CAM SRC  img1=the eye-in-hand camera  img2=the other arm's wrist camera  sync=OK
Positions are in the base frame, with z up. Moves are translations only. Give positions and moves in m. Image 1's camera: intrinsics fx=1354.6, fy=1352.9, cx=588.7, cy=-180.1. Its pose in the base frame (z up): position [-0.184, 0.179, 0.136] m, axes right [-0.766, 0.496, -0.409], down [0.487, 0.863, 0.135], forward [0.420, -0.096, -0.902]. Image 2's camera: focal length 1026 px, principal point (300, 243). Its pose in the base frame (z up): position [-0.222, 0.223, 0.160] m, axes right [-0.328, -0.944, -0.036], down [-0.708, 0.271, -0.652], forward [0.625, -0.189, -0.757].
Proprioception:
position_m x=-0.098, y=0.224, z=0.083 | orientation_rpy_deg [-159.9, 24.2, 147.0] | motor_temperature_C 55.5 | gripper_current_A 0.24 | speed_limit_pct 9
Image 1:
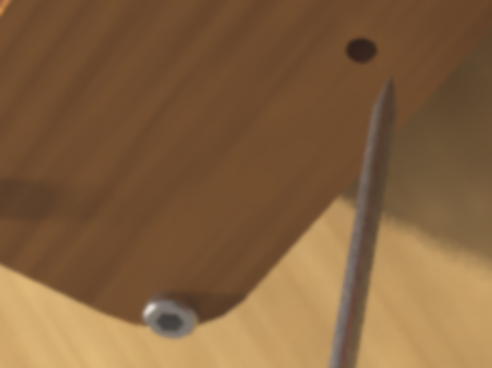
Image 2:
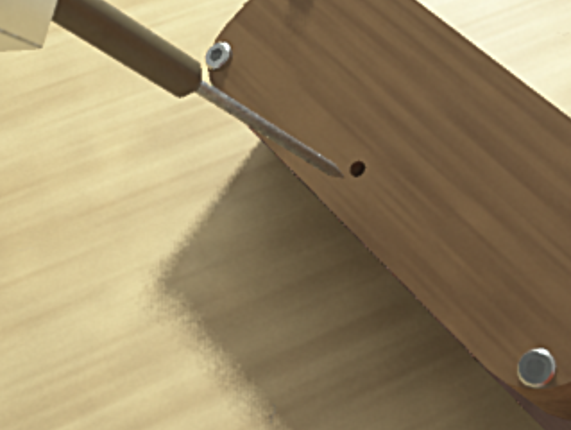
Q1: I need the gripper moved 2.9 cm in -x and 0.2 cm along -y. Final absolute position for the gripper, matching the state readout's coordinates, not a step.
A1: x=-0.127, y=0.222, z=0.083

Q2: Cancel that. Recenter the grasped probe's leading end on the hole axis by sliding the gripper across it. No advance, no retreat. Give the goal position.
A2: x=-0.095, y=0.222, z=0.084
